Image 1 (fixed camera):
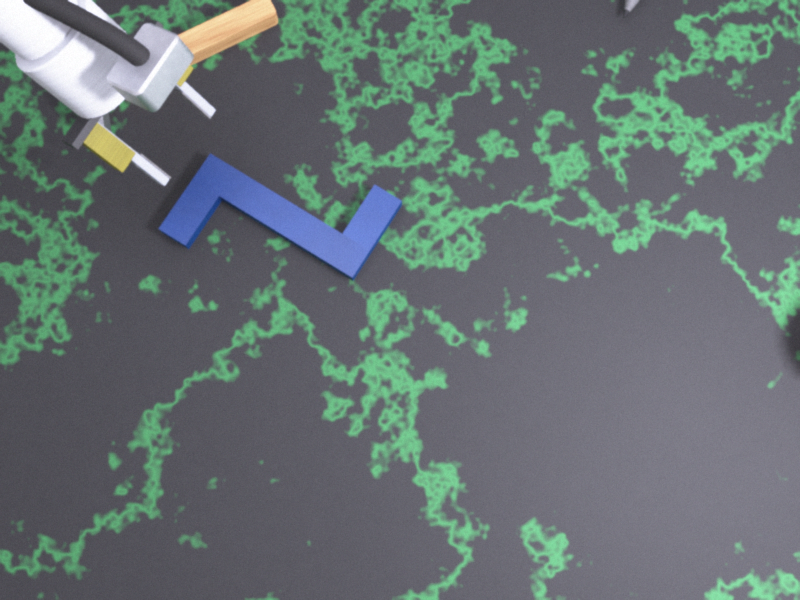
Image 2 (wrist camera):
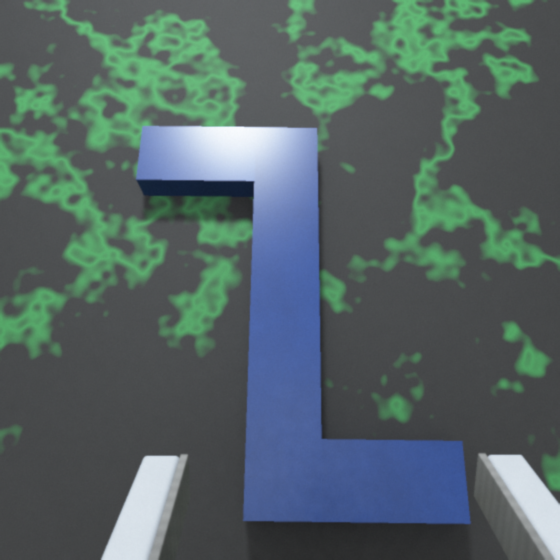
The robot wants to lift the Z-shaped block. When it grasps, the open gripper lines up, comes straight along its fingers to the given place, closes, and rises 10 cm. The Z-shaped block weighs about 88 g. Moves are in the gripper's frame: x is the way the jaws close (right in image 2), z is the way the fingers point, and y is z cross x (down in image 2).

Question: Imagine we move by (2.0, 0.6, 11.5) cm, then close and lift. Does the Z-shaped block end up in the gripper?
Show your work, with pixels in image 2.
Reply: Open fingertips: (285, 310) and (419, 310)
Their height above the table: 0.9 cm
Way in: a finger hits the Z-shaped block at (283, 327).
Answer: No.
